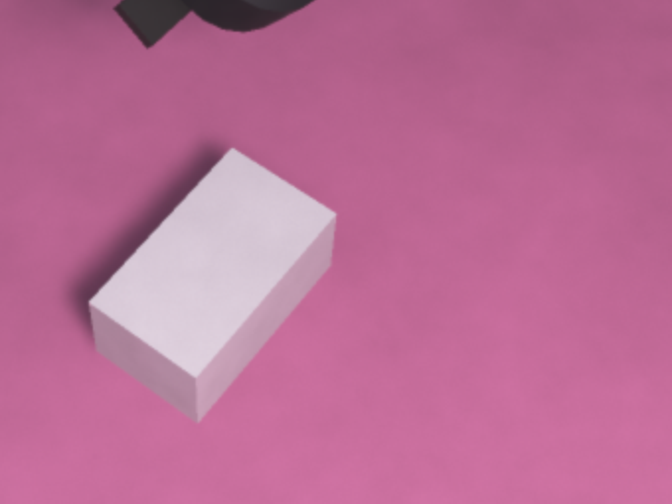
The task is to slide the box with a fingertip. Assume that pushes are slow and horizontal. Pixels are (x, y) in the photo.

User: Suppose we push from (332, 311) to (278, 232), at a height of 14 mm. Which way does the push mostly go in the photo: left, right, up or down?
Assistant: up

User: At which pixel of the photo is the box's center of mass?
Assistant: (215, 283)

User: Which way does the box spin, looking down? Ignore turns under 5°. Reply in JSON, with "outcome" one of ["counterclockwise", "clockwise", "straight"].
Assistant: {"outcome": "counterclockwise"}
